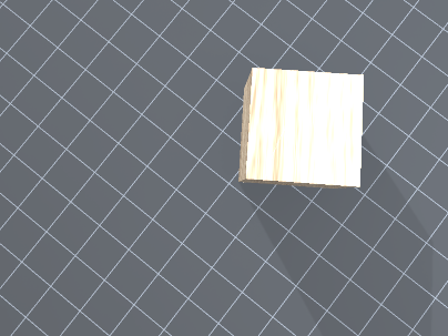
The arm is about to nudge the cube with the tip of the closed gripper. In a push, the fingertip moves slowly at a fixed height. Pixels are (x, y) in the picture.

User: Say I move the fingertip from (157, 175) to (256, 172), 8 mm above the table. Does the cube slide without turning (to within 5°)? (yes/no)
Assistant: no
